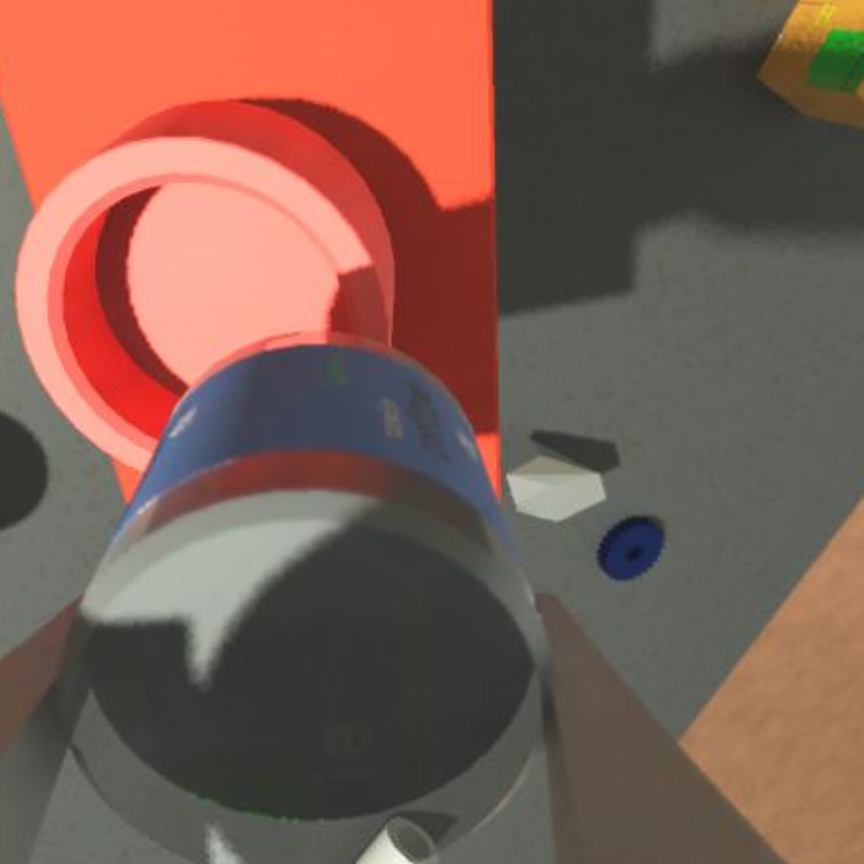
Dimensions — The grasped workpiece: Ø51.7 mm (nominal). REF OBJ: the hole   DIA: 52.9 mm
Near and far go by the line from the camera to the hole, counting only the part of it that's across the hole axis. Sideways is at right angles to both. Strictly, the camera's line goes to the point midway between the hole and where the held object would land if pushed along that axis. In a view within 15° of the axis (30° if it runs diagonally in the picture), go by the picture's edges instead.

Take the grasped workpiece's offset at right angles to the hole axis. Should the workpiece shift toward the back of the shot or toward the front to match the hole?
Toward the front
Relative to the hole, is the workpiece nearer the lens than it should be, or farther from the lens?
Farther
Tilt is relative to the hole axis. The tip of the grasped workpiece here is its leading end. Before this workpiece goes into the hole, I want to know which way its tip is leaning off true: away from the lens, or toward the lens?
Away from the lens
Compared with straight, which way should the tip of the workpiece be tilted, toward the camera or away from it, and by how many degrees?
Toward the camera, 8°
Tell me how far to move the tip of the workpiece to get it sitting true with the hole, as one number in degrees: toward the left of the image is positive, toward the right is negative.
-2°
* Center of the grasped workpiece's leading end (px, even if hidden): [322, 486]
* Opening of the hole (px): [206, 336]
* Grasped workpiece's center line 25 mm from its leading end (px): [319, 563]
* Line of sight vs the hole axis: 26°
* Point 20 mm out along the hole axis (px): [182, 384]
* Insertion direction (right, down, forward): [0.00, -0.58, 0.81]
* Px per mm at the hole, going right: 5.7
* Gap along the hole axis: 32.4 mm
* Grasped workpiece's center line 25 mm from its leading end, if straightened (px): [306, 581]
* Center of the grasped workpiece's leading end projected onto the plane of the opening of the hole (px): [337, 396]
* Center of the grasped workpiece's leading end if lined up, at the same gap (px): [164, 419]
